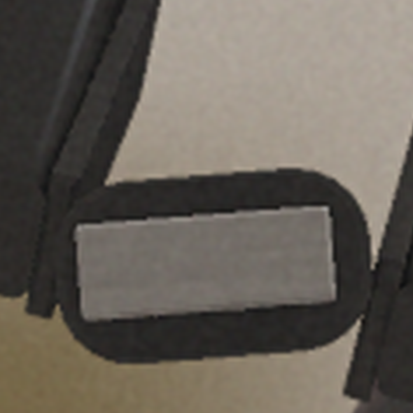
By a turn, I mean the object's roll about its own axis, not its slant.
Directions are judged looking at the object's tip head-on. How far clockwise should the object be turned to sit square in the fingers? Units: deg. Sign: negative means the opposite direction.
19
